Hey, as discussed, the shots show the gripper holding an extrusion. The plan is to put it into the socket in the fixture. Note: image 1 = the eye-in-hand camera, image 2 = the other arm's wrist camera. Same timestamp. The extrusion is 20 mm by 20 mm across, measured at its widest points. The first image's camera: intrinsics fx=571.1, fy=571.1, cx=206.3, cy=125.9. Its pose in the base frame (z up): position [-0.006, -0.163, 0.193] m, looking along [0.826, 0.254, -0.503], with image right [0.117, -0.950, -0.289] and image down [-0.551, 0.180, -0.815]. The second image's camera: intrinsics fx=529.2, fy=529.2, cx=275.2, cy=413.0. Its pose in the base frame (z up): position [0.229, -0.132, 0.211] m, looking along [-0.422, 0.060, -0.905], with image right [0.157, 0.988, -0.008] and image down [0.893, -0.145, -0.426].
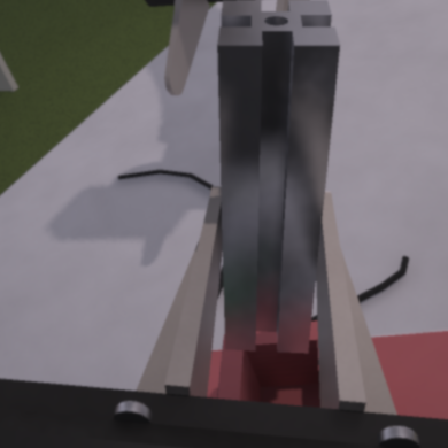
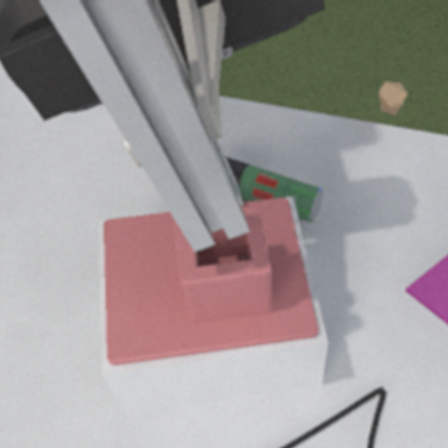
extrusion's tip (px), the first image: (265, 317)
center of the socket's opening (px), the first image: (279, 377)
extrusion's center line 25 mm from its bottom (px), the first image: (268, 247)
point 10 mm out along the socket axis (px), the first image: (270, 353)
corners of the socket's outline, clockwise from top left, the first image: (243, 345), (317, 339), (321, 413), (238, 418)
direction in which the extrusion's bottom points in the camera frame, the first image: [0.03, 0.83, 0.55]
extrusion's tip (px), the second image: (217, 220)
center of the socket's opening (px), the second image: (221, 242)
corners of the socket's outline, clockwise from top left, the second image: (191, 225), (244, 218), (252, 260), (196, 267)
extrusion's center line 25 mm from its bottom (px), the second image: (187, 162)
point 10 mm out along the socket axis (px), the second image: (218, 222)
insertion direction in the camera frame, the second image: [0.01, 0.43, 0.90]
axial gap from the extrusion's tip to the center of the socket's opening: 17 mm
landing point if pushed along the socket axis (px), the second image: (222, 254)
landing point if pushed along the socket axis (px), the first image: (280, 357)
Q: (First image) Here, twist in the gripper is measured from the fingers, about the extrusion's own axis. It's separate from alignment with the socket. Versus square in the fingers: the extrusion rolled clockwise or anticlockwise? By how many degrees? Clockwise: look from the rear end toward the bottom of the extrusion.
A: 3 deg anticlockwise
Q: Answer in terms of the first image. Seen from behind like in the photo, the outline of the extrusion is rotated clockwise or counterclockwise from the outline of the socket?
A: counterclockwise
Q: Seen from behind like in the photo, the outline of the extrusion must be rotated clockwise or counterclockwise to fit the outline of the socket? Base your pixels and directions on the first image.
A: clockwise
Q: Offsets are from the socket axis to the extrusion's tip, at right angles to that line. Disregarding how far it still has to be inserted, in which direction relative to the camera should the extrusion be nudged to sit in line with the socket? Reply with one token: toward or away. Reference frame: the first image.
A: toward
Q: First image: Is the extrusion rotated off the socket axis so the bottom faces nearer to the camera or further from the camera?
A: further
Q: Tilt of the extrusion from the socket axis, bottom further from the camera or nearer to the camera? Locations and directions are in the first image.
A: further
